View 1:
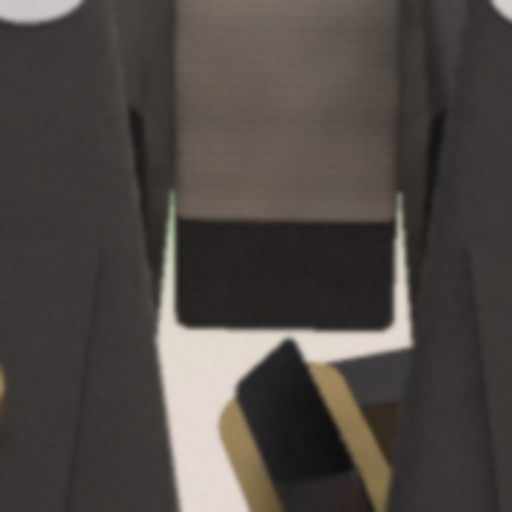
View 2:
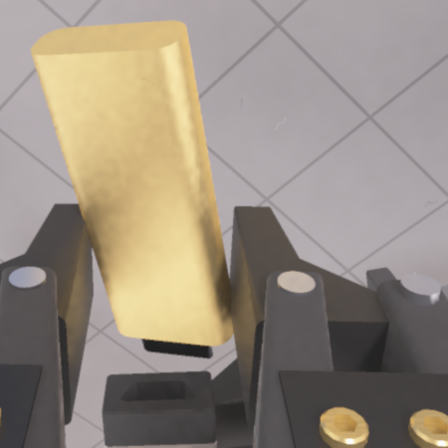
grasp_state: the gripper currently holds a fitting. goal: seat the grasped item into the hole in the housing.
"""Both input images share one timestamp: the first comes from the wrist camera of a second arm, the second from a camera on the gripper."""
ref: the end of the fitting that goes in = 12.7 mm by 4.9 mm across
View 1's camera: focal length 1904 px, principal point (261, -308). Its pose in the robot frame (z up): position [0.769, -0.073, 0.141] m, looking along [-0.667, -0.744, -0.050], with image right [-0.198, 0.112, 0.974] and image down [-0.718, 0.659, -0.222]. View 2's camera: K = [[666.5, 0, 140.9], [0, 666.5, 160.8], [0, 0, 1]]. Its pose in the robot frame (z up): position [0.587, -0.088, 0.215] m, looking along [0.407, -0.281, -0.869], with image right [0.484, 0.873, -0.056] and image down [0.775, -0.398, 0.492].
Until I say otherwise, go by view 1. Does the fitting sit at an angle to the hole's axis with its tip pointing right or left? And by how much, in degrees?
Left, 18°
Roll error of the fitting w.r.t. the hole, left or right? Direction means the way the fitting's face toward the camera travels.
Right
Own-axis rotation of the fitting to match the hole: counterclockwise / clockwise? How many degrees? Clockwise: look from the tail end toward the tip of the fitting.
Counterclockwise, 18°
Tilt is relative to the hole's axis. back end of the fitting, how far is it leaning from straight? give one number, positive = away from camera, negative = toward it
+7°
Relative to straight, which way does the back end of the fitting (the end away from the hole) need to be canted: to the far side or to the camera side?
Camera side
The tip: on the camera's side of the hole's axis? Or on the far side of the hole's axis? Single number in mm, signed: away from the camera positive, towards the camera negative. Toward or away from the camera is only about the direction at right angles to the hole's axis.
-5
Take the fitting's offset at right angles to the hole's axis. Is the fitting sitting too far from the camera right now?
No
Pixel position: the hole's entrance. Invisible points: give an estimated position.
(285, 231)
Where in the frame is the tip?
(287, 415)
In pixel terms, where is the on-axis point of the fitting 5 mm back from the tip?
(312, 475)
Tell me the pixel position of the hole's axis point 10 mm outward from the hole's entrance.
(283, 373)
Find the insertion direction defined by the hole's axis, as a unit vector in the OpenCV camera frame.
[0.01, -0.95, -0.30]
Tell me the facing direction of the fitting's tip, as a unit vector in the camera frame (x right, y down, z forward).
[-0.30, -0.87, -0.40]
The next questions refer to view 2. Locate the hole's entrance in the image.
(158, 390)
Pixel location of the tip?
(181, 344)
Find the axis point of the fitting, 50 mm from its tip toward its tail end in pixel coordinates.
(122, 101)
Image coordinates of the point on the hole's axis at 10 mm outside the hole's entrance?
(155, 341)
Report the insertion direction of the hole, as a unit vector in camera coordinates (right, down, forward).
[0.06, 0.96, 0.27]
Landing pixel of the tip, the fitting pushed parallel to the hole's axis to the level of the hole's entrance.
(183, 390)
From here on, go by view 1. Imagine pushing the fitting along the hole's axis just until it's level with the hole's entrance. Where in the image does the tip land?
(289, 278)
